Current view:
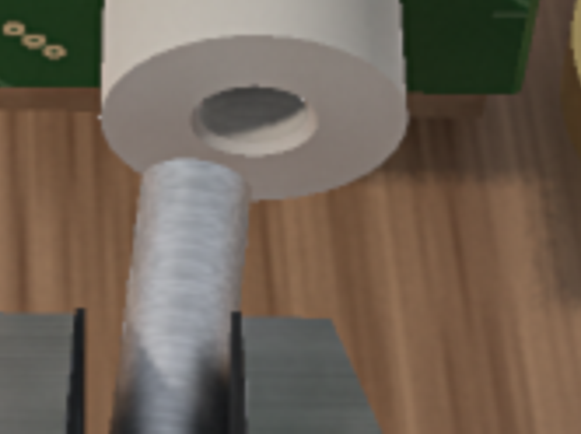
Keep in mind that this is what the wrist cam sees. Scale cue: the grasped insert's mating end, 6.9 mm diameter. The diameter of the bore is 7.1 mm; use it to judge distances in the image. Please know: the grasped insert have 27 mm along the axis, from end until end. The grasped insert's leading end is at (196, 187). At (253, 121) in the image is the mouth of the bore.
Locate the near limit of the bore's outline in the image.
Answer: (253, 91)
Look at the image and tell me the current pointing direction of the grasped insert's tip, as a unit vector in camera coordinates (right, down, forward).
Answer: [0.12, -0.74, 0.66]
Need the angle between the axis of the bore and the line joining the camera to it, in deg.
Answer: 58.1
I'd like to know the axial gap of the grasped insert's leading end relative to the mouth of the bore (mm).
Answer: 6.1
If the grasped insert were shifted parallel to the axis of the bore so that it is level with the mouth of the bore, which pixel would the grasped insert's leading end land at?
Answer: (196, 102)
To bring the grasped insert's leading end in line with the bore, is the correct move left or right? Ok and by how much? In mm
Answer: 3.7 mm right
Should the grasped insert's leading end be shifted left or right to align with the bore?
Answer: right
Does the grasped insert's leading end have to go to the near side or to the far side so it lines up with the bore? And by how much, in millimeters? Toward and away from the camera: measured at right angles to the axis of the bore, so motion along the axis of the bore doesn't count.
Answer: 2.2 mm to the far side
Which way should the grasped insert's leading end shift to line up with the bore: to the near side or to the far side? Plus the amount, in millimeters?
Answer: 2.2 mm to the far side
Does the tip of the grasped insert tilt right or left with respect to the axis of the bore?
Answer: right
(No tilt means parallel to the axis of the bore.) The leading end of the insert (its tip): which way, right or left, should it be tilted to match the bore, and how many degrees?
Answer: Left, 5.7°
